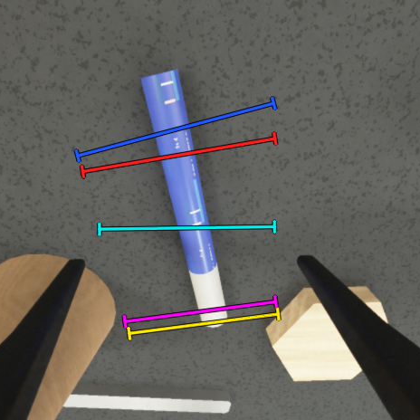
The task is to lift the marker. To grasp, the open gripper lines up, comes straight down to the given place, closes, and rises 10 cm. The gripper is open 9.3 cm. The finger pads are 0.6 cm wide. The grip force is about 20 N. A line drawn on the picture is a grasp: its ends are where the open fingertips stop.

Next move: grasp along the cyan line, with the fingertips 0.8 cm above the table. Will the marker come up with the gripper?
Yes
